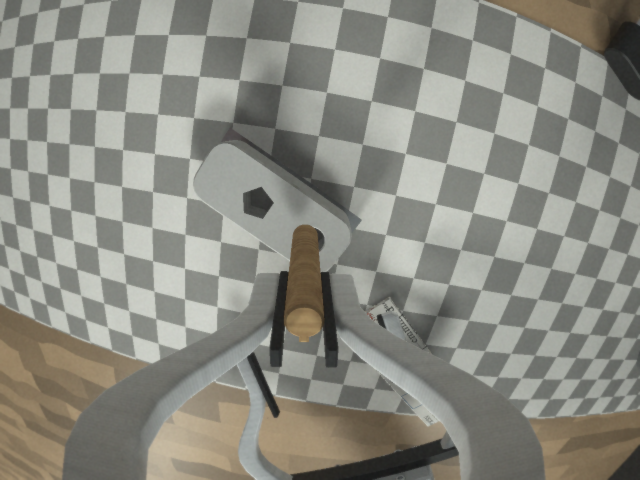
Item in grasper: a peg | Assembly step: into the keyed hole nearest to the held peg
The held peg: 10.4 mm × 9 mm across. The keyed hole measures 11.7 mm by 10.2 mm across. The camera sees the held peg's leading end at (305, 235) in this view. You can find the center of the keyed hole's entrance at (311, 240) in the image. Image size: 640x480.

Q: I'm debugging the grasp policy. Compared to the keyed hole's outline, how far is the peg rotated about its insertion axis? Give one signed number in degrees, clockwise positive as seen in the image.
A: -34°
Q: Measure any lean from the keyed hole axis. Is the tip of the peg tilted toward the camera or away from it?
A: toward
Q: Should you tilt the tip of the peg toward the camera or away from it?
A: away
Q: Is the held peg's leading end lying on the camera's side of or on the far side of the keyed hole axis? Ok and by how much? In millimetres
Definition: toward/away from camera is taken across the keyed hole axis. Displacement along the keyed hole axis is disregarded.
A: Camera's side, 4.2 mm
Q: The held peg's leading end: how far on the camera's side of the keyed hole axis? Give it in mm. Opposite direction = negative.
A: 4.2
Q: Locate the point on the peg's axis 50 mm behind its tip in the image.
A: (304, 311)
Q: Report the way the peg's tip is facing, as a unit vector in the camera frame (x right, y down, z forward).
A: [-0.03, -0.36, 0.93]
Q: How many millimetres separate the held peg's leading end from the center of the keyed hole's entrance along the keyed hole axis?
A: 8.5 mm
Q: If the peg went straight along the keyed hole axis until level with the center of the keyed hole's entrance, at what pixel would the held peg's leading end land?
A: (306, 229)
